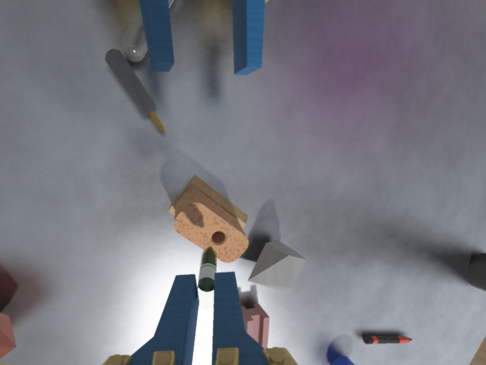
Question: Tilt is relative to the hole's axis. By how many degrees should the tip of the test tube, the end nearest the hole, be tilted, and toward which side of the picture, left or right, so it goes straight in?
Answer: 9° to the left
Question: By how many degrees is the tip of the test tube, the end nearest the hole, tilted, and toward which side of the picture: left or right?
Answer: 9° to the right
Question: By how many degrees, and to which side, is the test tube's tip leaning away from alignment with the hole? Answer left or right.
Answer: 9 degrees, right
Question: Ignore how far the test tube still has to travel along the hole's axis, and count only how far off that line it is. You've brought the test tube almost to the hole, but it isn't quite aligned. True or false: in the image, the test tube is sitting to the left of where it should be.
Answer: True
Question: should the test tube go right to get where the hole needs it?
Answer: yes
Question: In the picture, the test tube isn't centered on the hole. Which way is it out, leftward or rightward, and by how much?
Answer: Leftward, 7.3 mm
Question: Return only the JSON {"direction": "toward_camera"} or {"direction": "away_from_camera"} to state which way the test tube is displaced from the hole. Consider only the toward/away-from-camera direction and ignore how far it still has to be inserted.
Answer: {"direction": "toward_camera"}
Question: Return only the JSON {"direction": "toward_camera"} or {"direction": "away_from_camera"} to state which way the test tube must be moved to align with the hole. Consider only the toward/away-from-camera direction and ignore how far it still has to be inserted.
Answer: {"direction": "away_from_camera"}
